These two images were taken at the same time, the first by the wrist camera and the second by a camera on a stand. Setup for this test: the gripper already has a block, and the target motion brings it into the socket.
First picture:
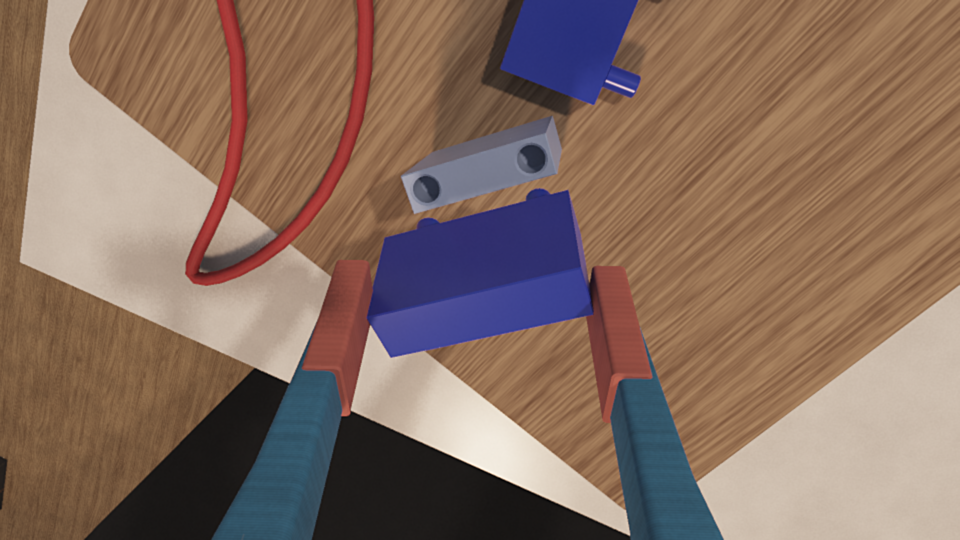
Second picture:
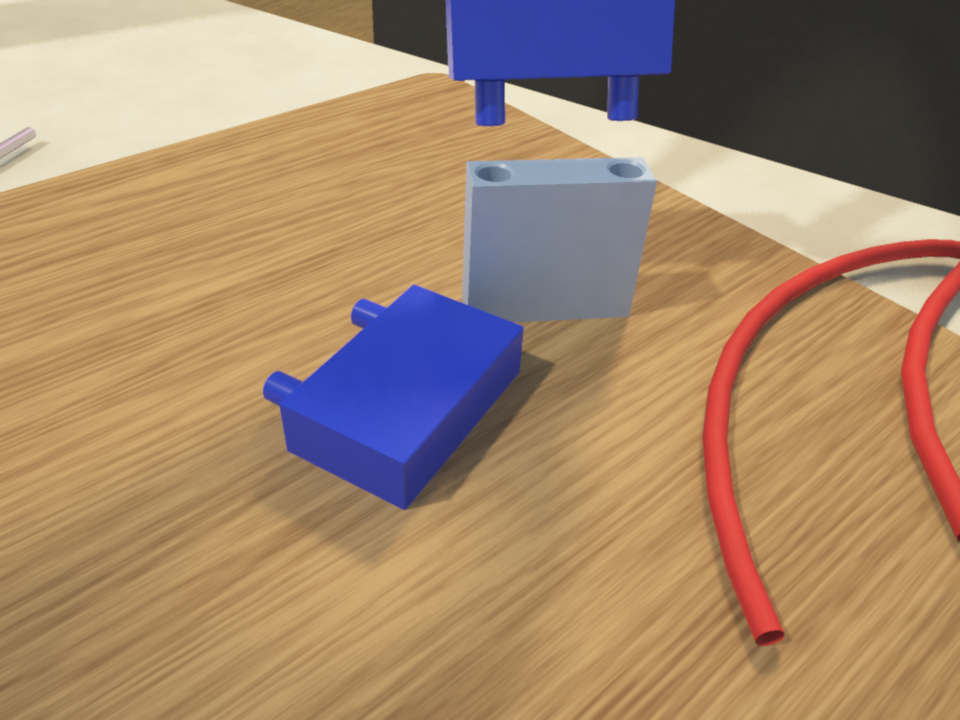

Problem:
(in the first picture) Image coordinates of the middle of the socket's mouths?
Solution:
(477, 175)

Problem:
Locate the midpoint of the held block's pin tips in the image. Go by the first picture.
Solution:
(482, 213)

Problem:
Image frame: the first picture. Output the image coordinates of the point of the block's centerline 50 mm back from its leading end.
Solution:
(479, 316)

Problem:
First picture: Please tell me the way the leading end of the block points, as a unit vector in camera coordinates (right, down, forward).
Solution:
[0.02, -0.63, 0.77]

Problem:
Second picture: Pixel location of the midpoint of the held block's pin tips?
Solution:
(556, 122)

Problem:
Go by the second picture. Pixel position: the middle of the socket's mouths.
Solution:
(561, 170)

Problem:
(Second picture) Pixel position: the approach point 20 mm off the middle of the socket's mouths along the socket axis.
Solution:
(569, 102)

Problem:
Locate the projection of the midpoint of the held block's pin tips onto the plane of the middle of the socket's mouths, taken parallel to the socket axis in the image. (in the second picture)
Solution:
(553, 151)

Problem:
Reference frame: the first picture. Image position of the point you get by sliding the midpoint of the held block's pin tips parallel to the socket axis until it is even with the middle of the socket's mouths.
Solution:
(486, 206)

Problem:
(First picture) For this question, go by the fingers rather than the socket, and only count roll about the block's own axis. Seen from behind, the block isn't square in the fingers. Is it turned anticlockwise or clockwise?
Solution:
anticlockwise

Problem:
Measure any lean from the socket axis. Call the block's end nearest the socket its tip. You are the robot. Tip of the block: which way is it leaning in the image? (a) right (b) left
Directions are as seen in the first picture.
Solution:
b

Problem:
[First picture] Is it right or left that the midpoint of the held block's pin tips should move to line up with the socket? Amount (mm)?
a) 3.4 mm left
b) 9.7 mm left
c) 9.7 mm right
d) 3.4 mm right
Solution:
a

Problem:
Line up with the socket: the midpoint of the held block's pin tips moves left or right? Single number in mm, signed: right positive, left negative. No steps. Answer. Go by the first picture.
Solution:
-3.4

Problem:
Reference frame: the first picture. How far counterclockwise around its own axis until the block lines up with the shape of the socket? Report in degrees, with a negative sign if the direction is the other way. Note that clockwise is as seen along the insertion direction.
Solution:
1

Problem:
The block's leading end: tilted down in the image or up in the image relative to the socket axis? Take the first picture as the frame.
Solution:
up

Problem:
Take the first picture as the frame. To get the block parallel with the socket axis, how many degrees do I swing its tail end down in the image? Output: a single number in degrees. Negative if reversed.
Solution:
-19

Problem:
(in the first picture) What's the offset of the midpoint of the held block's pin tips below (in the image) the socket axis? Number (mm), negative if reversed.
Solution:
10.7

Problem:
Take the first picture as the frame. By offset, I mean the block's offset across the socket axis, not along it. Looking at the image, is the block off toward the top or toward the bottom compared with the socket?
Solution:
It's off toward the bottom of the image.
